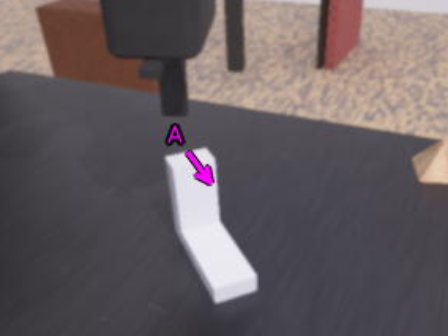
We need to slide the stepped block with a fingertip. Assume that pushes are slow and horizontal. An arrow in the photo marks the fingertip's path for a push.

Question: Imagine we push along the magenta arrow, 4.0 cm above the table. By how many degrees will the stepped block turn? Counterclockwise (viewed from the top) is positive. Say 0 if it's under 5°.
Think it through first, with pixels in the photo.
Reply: The push goes from (188, 153) to (209, 181).
In the photo, it goes mostly down.
The center of mass is at (203, 223). Projected to the push's height, it's at (201, 199).
The push's line passes right of the center of mass.
Pushing down, right of the center of mass, turns it clockwise.
Answer: -12
